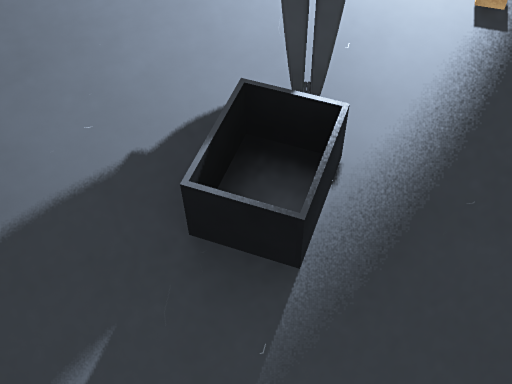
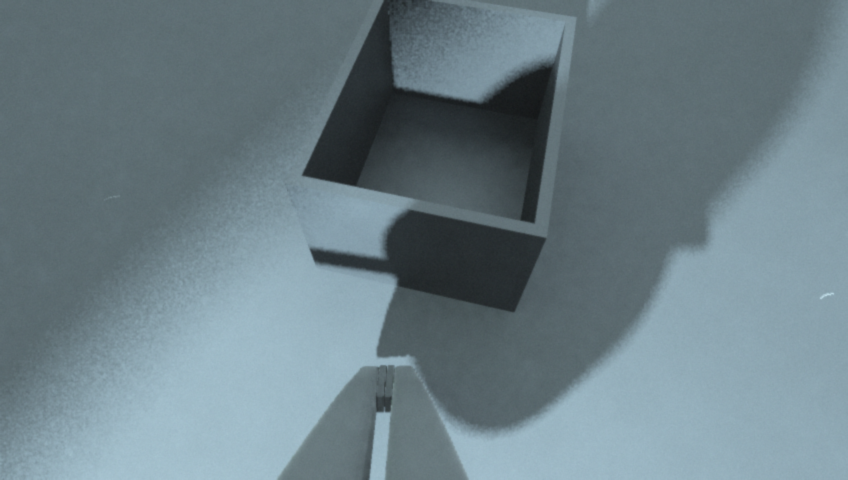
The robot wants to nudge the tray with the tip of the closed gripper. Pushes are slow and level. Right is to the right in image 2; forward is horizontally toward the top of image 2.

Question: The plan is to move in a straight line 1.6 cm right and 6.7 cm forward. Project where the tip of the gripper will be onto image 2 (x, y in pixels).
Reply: (432, 211)

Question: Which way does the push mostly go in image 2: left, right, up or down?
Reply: up

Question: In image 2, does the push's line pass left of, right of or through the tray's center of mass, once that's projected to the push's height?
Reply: Through it

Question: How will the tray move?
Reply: It slides along with almost no turn.
